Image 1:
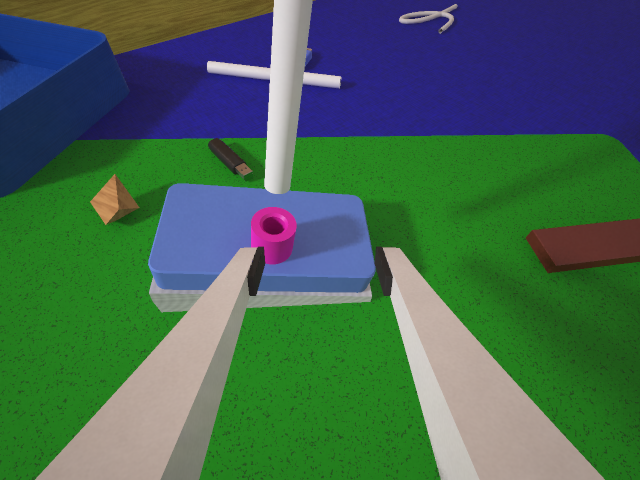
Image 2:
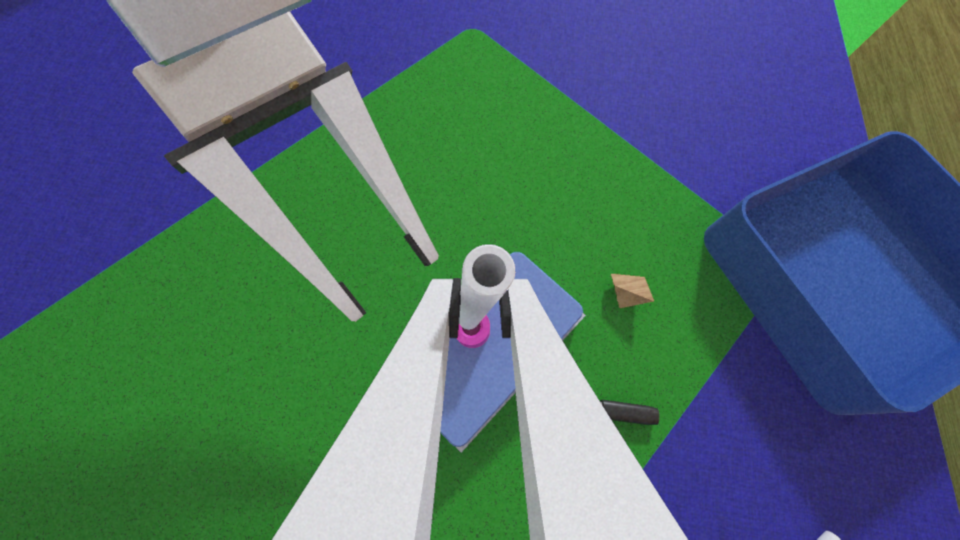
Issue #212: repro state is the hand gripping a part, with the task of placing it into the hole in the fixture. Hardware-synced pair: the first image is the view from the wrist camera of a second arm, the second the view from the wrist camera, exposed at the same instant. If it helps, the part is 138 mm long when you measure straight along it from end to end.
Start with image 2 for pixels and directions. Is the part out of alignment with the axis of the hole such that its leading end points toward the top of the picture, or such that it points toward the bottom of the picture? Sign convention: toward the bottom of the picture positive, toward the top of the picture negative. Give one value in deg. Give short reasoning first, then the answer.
Leading end at [468, 318]
50 mm back along its center line: [472, 309]
If it were straight, that would be at [462, 299]
The difference has a component of 10.2 px toward the bottom of the picture
At about 2.32 px/mm, that's 10.2 / 2.32 = 4.4 mm
Its back end leans asin(4.4 / 50) = 5° that way, so its leading end points toward the top of the picture
So: -5

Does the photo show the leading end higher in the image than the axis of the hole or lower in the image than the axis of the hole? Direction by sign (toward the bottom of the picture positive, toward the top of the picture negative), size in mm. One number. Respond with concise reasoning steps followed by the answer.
Leading end at [468, 318], hole at [471, 325]
Gap along the axis ≈ 26.2 mm
Pushed straight in, it lands at [471, 325]
Its miss has a component of 0.0 px toward the bottom of the picture
Scale that way ≈ 1.66 px/mm
Offset = 0.0 / 1.66 = 0.0 mm
So: 0.0
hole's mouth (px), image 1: [274, 223]
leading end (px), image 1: [277, 186]
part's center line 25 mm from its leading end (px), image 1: [281, 134]
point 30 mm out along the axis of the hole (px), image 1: [278, 179]
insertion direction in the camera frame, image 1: [-0.17, 0.59, 0.79]
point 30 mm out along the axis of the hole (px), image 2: [468, 317]
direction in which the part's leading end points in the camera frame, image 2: [-0.06, 0.19, 0.98]
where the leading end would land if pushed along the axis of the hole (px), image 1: [273, 223]

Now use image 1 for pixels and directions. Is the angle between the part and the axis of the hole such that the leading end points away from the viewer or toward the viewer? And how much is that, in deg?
toward, 7 degrees
